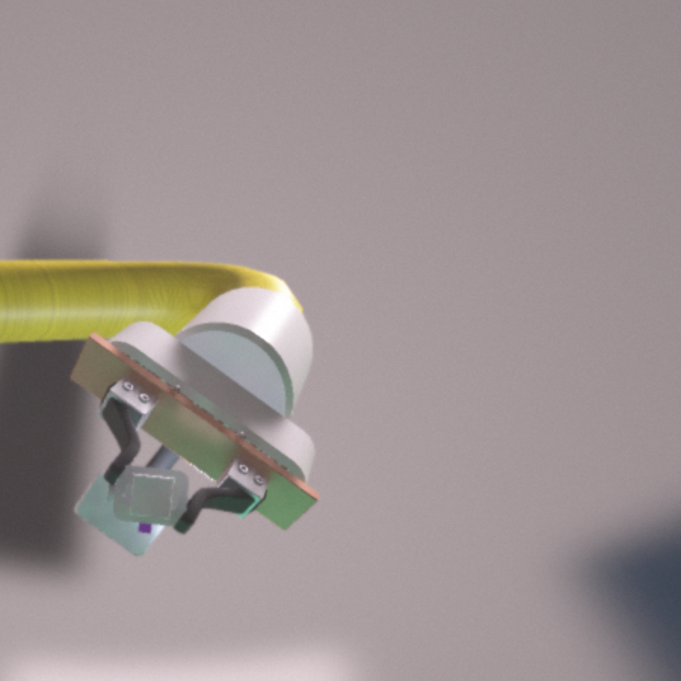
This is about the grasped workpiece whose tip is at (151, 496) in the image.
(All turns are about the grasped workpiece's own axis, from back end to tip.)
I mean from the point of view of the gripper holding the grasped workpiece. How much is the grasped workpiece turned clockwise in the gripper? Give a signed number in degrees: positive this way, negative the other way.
+29.1
